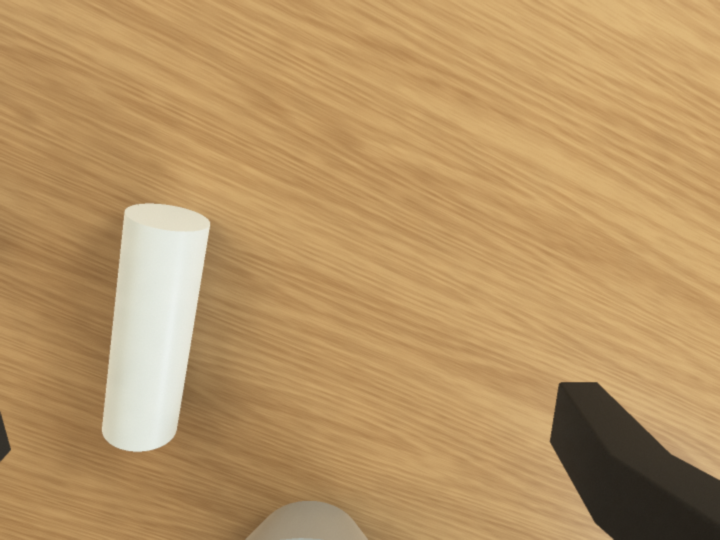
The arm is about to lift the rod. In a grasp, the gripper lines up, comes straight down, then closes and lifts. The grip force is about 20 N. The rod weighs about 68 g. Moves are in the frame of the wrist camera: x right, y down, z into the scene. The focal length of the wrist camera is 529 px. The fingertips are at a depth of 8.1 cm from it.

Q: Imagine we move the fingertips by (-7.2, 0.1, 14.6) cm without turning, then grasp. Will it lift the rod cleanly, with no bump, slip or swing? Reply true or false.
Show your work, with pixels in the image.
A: Open fingertips: (63, 324) and (261, 323)
Their height above the table: 0.9 cm
Way in: clear.
The fingers overlap it by 2.2 cm from their tips.
Width at the pads: 3.4 cm
Once gripped, the pads press on it about 15° from head-on.
Weight: about 68 g
Center of mass: (153, 330), 0.1 cm horizontally from the middle of where it's gripped
The pads can hold that.
Answer: true
